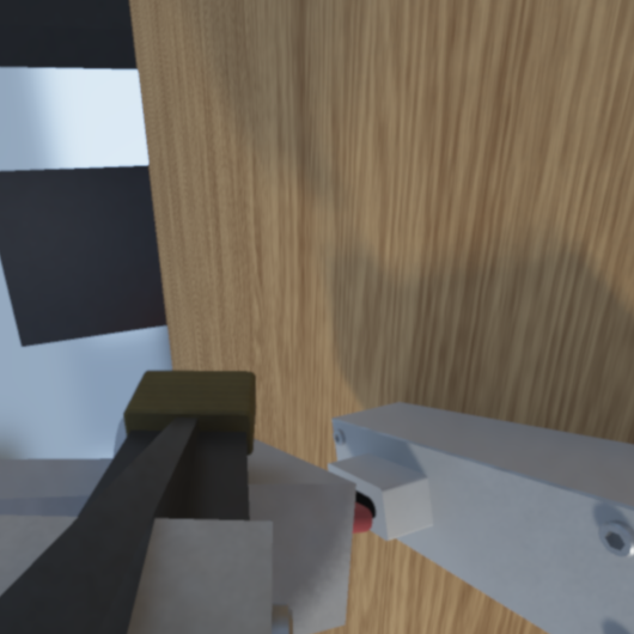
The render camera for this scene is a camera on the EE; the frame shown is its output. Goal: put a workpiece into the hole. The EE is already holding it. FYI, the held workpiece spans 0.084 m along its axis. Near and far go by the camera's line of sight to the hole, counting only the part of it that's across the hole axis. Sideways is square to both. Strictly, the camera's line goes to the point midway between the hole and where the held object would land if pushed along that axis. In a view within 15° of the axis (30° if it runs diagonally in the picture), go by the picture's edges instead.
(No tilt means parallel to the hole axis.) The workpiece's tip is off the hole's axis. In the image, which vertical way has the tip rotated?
Down

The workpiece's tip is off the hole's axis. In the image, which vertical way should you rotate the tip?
Up

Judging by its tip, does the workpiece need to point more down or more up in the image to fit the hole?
up

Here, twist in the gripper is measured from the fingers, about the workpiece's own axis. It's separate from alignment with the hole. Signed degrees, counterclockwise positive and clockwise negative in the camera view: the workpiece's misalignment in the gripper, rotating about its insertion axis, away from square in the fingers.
23.3°

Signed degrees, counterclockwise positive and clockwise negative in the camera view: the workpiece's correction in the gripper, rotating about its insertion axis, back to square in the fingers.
-23.3°

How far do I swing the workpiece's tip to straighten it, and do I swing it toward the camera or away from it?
9.6°, toward the camera

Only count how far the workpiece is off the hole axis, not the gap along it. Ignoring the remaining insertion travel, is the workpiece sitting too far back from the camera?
No.

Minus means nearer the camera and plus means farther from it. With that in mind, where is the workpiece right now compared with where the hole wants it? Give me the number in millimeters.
-13.7 mm

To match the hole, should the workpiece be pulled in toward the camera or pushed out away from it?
Pushed out

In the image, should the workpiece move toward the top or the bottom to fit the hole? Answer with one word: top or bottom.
top

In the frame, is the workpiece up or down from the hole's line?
It's down from the line in the frame.

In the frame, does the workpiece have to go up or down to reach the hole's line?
It has to go up in the frame.
